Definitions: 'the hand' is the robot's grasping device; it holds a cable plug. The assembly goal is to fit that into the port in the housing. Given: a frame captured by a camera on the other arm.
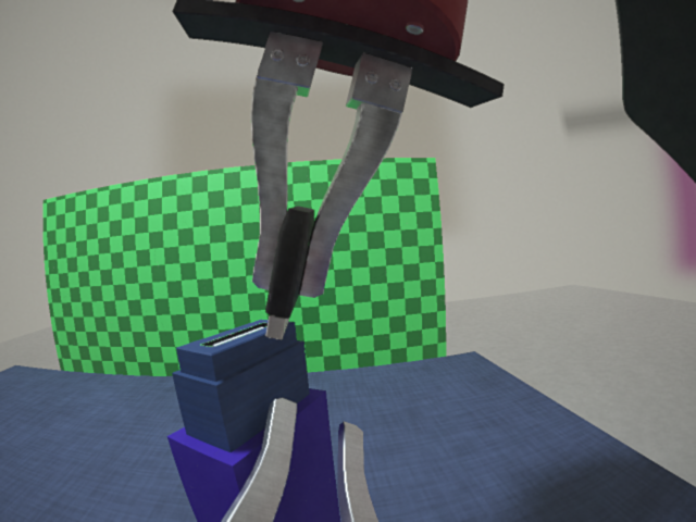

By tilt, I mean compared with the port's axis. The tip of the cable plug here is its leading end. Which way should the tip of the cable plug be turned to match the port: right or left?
Right

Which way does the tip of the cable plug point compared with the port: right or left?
Left

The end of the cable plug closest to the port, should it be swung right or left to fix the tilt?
It should be swung right.

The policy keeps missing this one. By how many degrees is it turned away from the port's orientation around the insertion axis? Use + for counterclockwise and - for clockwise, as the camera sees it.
26.1°

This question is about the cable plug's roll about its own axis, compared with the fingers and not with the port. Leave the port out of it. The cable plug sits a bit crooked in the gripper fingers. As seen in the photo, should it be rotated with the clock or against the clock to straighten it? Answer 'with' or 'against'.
against

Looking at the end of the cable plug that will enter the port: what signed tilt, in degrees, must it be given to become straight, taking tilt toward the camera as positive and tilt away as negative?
12.2°

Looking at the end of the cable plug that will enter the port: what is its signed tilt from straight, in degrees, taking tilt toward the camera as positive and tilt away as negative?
-12.2°

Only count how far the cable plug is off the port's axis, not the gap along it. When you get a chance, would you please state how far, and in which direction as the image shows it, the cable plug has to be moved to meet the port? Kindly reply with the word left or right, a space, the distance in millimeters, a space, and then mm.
left 14.5 mm

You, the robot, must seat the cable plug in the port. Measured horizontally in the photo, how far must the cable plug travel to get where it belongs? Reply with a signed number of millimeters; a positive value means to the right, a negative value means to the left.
-14.5 mm
